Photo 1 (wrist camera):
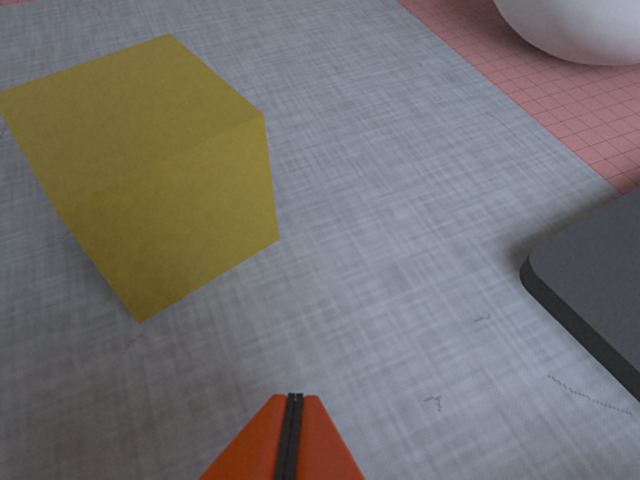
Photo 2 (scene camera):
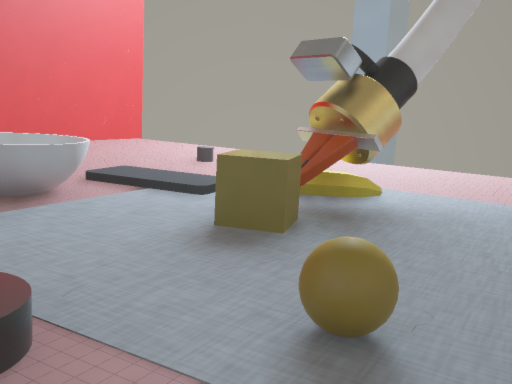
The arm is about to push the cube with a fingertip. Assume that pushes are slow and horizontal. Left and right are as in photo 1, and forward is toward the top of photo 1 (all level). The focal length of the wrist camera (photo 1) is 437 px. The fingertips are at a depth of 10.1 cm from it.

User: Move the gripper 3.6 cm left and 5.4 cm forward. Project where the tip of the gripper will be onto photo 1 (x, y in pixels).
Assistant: [183, 230]

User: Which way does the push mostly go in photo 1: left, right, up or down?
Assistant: up

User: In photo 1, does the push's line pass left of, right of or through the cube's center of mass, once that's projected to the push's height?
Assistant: Through it

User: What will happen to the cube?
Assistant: It slides along with almost no turn.

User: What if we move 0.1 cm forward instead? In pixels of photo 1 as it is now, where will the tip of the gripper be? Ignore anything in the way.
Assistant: [295, 410]

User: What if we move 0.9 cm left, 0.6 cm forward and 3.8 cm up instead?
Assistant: [235, 314]

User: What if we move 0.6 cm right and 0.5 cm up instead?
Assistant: [320, 406]

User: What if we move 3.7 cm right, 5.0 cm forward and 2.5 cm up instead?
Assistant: [442, 182]
